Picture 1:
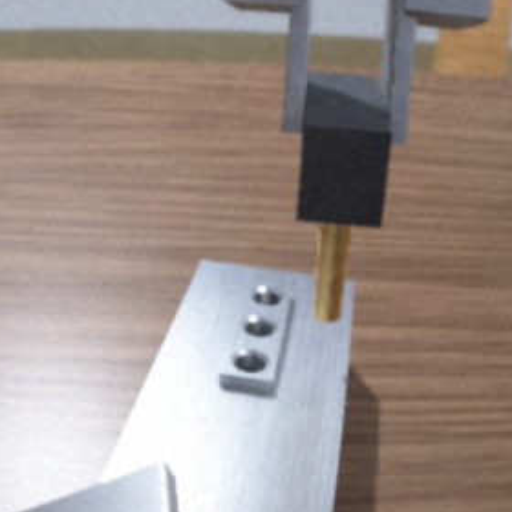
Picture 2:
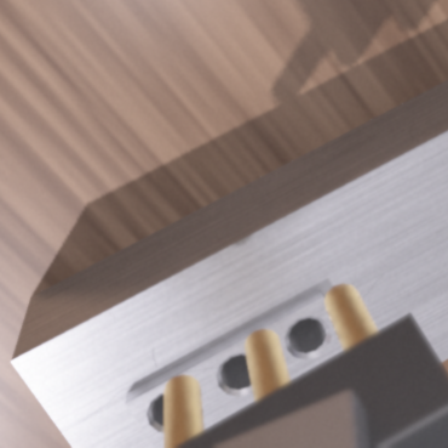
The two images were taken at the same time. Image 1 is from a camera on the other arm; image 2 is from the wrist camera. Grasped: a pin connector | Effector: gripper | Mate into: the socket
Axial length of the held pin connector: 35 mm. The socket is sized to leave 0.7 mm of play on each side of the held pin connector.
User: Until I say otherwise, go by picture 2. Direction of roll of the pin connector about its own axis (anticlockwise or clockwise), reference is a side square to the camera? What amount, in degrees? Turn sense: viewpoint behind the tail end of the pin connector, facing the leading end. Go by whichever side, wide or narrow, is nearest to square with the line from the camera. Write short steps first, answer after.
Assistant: Across its leading end, its midline runs from (167,398) to (356,291)
Square to the camera, that would run from (155,373) to (365,317)
So it's rolled about 17° anticlockwise
Final answer: Anticlockwise, 17°
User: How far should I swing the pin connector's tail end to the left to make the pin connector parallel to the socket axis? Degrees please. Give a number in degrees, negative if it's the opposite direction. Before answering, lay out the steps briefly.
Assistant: Leading end at (262,344)
10 mm back along its center line: (272,389)
If it were straight, that would be at (275,386)
The difference has a component of 3.2 px to the left
At about 8.48 px/mm, that's 3.2 / 8.48 = 0.4 mm
Its tail end leans asin(0.4 / 10) = 2° that way, so its leading end points to the right
Final answer: -2
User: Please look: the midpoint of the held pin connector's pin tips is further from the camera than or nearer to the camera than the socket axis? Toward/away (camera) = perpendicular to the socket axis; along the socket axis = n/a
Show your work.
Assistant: Picture 2: leading end at (262,344), socket at (240,374)
Picture 1: leading end at (327,282), socket at (259,326)
Let g be the gap along the axis, d the offset away from picture 2's camera, and s the offset to the right in picture 2
s ≈ 4.1 mm
In picture 2 it looks -2.9 mm out along the axis: 0.53 g + 0.85 d - 0.03 s = -2.9
In picture 1 it looks 9.2 mm out along the axis: 0.83 g + 0.18 d - 0.54 s = 9.2
Solving: g = 16.7 mm, d = -13.7 mm
Final answer: Nearer
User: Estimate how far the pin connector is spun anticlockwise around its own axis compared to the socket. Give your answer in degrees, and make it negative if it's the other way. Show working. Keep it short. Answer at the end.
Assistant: Across its leading end, its midline runs from (167,398) to (356,291)
Matched to the socket, that would run from (165,394) to (358,295)
So it's rolled about 3° anticlockwise
Final answer: 3
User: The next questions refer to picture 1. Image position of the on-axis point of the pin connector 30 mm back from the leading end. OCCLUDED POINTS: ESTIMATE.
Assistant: (342,124)
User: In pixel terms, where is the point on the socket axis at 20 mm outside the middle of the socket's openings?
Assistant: (267,240)
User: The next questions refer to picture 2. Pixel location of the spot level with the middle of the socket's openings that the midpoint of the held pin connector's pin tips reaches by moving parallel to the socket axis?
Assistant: (245,290)
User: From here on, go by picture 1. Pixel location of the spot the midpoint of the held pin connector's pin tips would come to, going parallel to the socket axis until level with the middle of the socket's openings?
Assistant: (316,355)
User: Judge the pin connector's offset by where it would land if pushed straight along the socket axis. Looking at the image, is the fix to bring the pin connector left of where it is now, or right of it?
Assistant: The fix is to bring it left.
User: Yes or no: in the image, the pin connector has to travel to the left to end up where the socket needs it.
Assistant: Yes
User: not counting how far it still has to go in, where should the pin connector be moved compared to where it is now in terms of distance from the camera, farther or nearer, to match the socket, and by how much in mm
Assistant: farther, 7.6 mm
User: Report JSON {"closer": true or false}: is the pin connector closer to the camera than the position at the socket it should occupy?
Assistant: {"closer": true}
